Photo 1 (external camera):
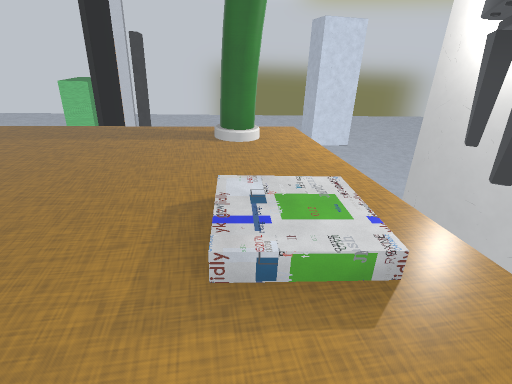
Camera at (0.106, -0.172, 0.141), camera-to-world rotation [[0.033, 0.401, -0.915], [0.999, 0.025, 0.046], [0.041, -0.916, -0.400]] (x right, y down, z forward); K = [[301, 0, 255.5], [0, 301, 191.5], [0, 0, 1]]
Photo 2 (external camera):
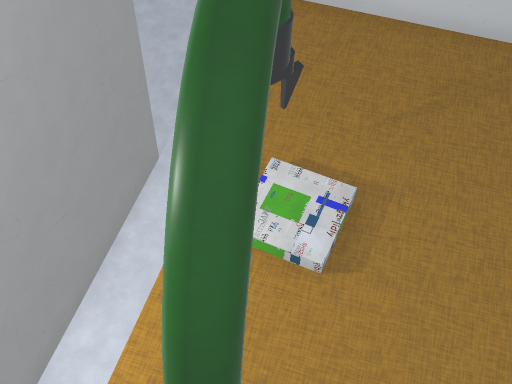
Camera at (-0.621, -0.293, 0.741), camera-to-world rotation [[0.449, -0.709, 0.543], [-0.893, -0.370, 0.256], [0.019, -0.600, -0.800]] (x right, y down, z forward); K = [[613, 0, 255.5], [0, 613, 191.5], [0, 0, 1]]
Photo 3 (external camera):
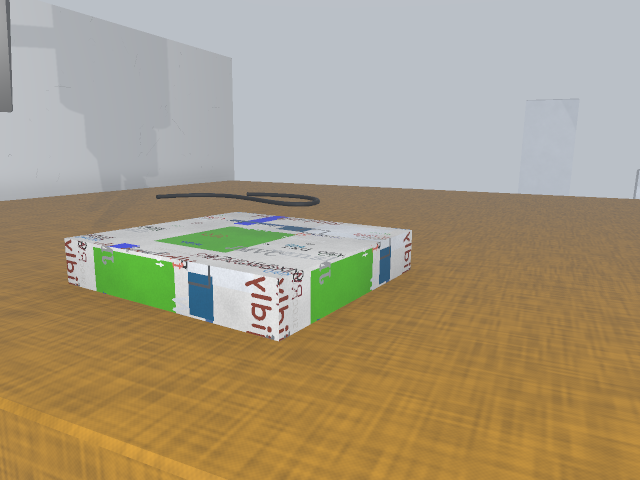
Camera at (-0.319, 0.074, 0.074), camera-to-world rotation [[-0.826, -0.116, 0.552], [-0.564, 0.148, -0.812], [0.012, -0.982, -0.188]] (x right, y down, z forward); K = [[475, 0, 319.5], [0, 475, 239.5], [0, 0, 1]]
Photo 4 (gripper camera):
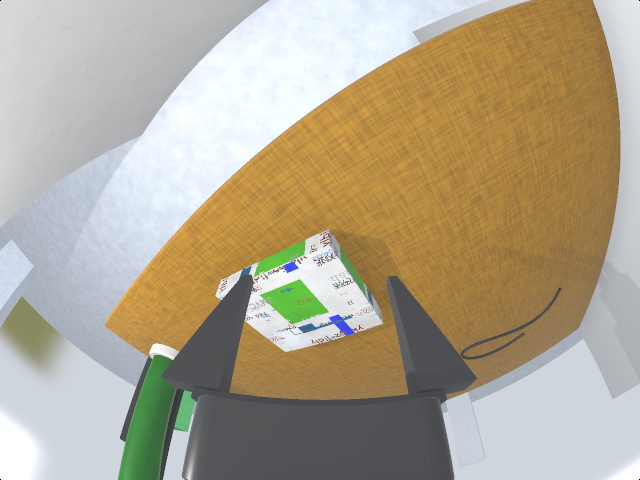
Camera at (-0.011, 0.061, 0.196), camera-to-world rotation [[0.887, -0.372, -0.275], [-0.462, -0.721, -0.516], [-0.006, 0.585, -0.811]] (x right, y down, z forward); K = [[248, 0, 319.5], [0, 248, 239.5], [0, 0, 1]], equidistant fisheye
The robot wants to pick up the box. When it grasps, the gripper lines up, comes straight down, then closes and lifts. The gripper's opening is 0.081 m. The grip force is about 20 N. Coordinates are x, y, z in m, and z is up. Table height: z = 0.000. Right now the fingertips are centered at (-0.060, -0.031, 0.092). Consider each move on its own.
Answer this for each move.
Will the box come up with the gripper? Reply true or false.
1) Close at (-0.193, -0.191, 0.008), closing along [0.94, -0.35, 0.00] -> false
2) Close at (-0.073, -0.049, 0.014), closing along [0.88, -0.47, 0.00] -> false
